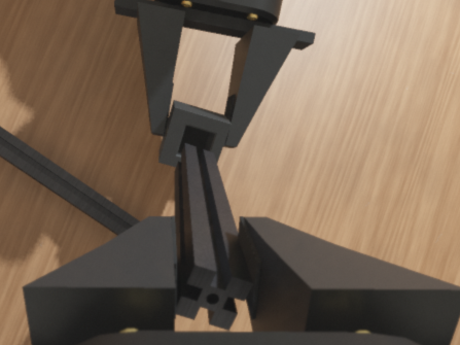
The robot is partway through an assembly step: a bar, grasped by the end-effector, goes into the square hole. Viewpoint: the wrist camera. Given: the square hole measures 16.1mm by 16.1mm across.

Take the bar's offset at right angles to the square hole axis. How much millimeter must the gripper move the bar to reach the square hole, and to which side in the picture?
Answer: 2.2 mm to the right
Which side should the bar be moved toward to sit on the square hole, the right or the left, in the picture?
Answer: right
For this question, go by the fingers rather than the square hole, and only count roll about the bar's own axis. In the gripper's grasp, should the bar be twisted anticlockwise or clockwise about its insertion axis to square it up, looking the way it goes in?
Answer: Anticlockwise
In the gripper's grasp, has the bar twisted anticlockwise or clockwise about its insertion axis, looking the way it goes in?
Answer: Clockwise
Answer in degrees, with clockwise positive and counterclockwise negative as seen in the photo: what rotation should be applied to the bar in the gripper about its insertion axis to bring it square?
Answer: -19°
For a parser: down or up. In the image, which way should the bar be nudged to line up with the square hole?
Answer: up
